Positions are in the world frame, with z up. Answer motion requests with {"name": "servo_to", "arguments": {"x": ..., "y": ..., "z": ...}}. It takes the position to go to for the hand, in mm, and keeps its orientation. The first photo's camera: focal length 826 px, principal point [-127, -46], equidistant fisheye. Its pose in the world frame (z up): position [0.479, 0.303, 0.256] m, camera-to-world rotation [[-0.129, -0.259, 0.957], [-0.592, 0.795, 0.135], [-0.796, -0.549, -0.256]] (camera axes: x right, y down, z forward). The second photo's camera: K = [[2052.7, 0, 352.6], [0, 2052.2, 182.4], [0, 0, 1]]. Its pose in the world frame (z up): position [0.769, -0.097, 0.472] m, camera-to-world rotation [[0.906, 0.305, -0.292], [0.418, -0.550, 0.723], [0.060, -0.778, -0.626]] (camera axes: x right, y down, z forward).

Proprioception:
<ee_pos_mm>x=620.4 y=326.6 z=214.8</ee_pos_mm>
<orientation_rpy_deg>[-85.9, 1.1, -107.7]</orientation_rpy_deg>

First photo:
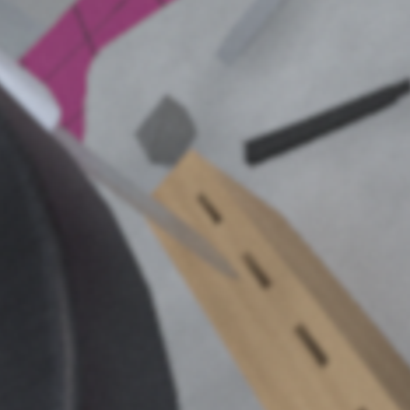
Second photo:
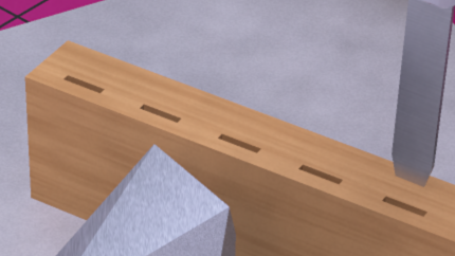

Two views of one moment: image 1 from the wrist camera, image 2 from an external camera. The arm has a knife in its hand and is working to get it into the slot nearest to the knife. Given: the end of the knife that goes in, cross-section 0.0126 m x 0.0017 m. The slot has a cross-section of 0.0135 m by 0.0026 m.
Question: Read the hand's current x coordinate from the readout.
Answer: 620.4 mm

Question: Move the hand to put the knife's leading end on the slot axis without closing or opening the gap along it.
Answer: {"name": "servo_to", "arguments": {"x": 620.4, "y": 323.9, "z": 214.8}}
